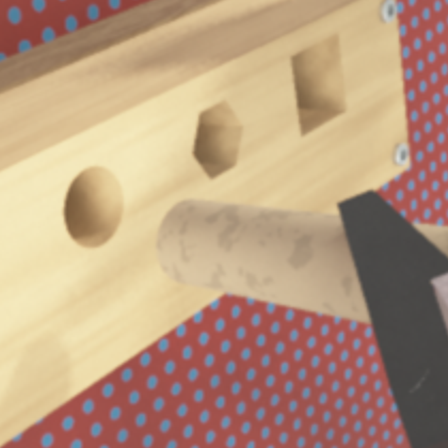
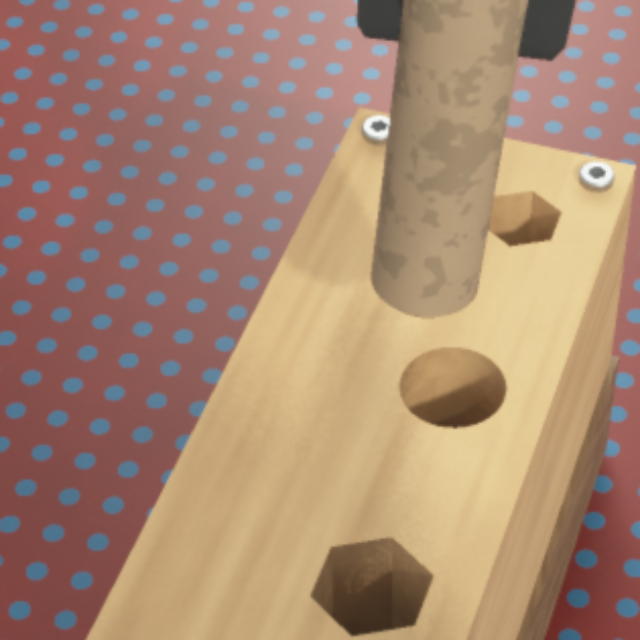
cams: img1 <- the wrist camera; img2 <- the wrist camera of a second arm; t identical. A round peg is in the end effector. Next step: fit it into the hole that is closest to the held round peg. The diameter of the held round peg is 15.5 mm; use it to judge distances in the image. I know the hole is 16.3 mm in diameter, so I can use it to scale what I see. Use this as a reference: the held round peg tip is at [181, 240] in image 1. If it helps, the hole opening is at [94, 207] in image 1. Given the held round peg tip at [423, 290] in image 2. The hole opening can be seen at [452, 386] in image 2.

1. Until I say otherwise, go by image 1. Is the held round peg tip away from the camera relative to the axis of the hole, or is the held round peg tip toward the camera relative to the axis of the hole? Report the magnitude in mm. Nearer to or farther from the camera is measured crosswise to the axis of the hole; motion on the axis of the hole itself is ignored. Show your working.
Image 1: tip at [181, 240], hole at [94, 207]
Image 2: tip at [423, 290], hole at [452, 386]
Let g be the gap along the axis, d the offset away from image 1's camera, and s the offset downward in image 1
s ≈ 3.5 mm
In image 1 it looks 16.7 mm out along the axis: 0.69 g + 0.72 d - 0.01 s = 16.7
In image 2 it looks 13.7 mm out along the axis: 0.65 g - 0.54 d + 0.53 s = 13.7
Solving: g = 20.9 mm, d = 3.2 mm
Answer: 3.2 mm away

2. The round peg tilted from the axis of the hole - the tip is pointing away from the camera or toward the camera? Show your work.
Tip at [181, 240]
30 mm back along its center line: [306, 260]
If it were straight, that would be at [320, 263]
The difference has a component of 13.4 px toward the camera
At about 3.55 px/mm, that's 13.4 / 3.55 = 3.8 mm
Its back end leans asin(3.8 / 30) = 7° that way, so its tip points away from the camera
Answer: away

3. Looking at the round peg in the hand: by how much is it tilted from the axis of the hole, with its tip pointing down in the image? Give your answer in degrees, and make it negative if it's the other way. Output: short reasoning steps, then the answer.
Tip at [181, 240]
30 mm back along its center line: [306, 260]
If it were straight, that would be at [320, 263]
The difference has a component of 1.2 px up in the image
At about 6.26 px/mm, that's 1.2 / 6.26 = 0.2 mm
Its back end leans asin(0.2 / 30) = 0° that way
Answer: 0

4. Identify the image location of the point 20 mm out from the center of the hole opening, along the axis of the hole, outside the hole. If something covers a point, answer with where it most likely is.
[169, 218]

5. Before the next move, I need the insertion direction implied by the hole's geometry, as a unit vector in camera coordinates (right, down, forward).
[-0.67, -0.17, 0.73]

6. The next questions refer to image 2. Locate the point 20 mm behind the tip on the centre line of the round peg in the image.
[438, 182]

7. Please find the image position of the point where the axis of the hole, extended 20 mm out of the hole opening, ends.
[456, 296]

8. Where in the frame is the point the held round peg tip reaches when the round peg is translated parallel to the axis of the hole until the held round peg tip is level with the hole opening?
[421, 385]

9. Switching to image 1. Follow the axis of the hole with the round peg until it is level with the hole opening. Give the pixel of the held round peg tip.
[103, 226]

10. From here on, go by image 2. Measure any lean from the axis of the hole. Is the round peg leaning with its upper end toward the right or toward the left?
Its upper end is leaning toward the right.

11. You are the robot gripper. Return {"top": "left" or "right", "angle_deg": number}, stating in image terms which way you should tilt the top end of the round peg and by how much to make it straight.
{"top": "left", "angle_deg": 5}

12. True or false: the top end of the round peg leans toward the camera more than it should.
False

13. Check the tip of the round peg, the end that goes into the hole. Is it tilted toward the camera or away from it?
Toward the camera
